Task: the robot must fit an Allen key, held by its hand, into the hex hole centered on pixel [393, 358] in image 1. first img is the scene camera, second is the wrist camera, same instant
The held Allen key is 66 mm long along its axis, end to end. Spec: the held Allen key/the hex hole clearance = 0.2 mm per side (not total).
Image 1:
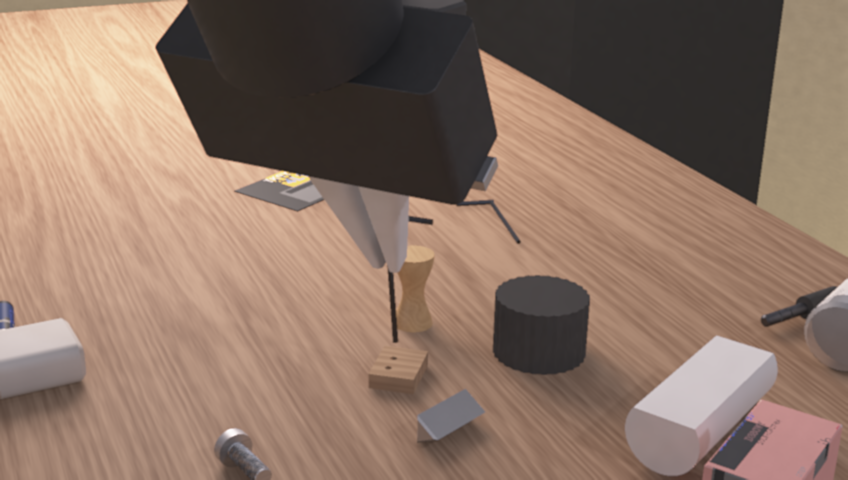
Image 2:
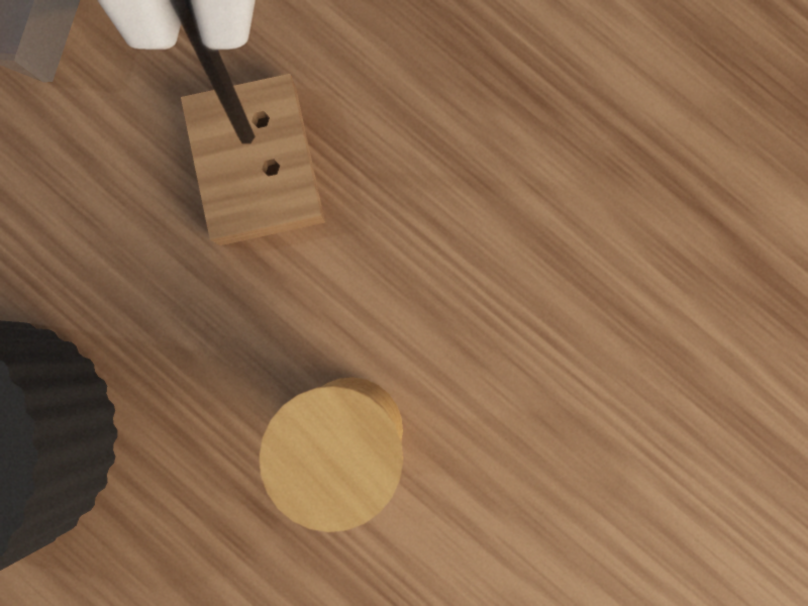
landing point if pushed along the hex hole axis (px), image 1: (395, 361)

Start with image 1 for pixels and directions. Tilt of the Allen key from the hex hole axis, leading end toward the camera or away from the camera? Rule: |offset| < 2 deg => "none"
none

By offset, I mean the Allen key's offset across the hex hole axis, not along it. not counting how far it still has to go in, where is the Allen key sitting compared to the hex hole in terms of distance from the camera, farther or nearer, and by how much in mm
nearer, 3.5 mm

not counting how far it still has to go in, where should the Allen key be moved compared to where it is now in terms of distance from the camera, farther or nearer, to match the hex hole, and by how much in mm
farther, 3.5 mm
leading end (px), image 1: (395, 342)
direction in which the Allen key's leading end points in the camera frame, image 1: [0.05, 0.91, 0.42]
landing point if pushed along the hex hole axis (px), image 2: (258, 153)
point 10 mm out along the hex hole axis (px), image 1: (393, 339)
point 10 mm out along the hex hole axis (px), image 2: (260, 153)
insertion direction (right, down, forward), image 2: [0.00, 0.07, 1.00]
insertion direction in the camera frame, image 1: [-0.02, 0.92, 0.40]

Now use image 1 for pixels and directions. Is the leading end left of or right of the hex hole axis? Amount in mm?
right, 0.9 mm

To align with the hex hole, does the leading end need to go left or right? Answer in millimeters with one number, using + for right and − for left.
-0.9

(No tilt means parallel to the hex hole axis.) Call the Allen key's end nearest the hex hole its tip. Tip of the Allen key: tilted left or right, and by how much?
Right by 4.1°
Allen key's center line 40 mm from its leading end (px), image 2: (193, 22)
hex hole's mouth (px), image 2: (270, 167)
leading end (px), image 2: (246, 136)

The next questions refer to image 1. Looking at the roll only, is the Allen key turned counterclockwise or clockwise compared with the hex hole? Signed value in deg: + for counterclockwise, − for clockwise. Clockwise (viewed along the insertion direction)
-12.5

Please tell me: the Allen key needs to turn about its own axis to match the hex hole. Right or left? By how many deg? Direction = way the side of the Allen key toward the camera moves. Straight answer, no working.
right, 12.5 deg
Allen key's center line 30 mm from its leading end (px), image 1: (391, 284)

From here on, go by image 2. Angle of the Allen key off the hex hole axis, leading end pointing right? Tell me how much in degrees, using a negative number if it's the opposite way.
-3.1

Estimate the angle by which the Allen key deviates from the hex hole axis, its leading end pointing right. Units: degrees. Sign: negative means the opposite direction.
-3.1
